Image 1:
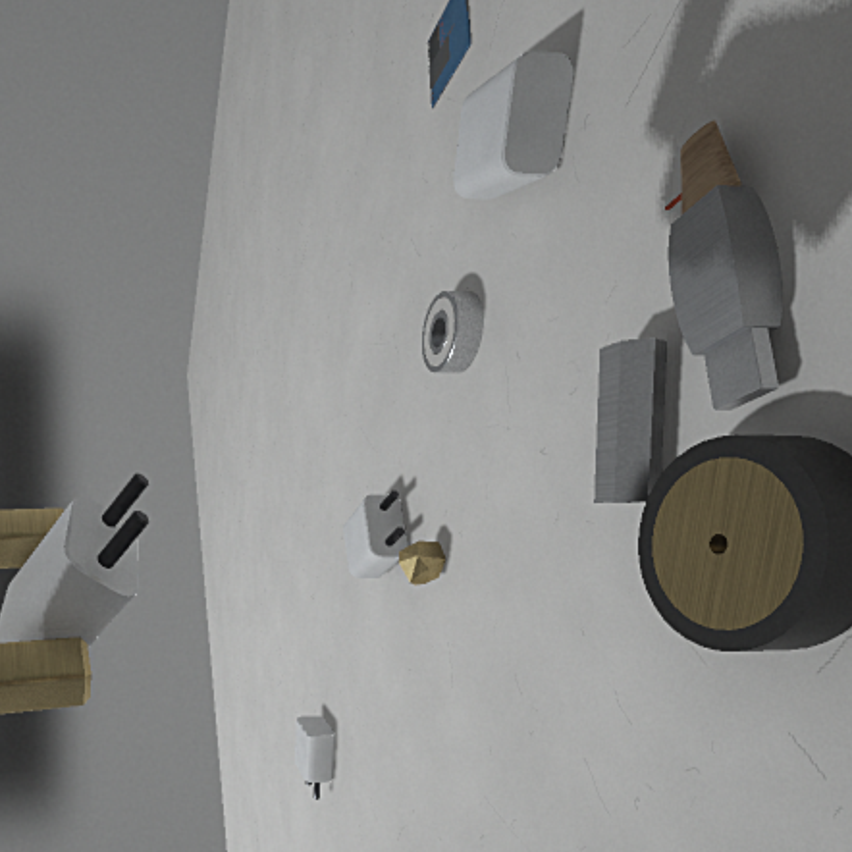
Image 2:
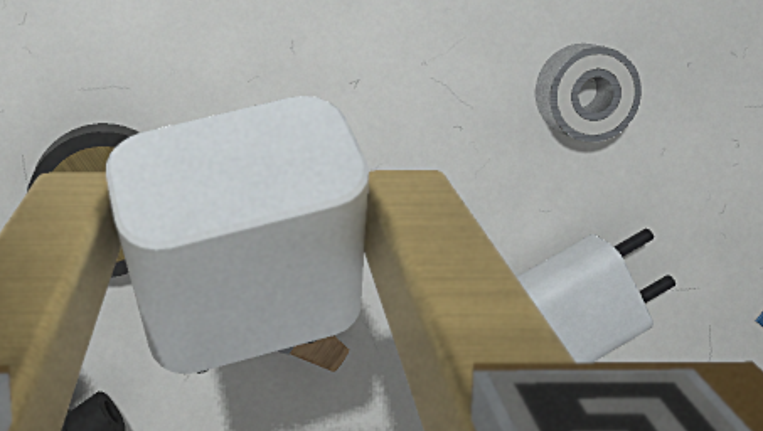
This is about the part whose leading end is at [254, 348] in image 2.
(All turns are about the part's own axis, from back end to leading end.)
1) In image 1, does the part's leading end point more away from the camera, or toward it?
Toward
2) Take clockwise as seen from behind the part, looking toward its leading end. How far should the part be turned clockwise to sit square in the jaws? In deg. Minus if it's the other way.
14
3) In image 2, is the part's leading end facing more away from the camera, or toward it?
Away
